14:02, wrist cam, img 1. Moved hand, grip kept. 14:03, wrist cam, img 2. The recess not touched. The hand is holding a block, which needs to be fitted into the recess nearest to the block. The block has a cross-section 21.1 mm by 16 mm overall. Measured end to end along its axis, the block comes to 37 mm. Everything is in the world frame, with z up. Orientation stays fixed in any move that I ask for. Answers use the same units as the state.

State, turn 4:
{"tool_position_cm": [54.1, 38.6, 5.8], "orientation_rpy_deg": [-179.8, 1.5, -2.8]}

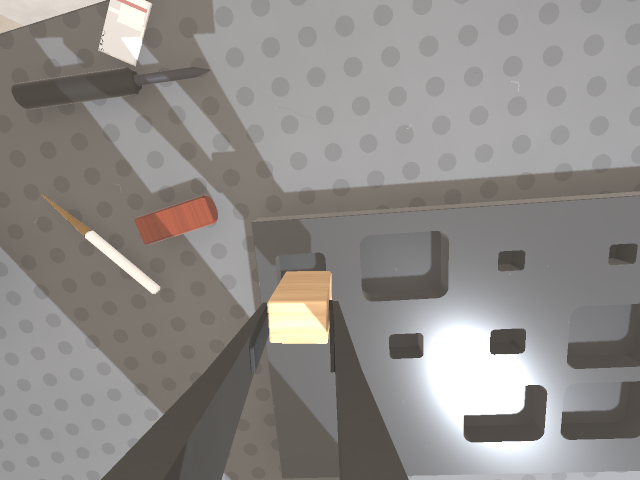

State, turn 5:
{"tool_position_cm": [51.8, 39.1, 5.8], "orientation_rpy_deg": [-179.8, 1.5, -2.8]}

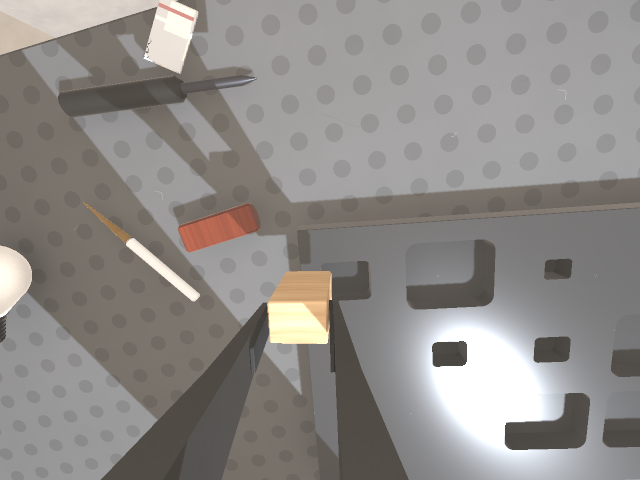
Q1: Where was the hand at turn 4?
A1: [54.1, 38.6, 5.8]
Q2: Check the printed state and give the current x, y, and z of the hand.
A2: [51.8, 39.1, 5.8]
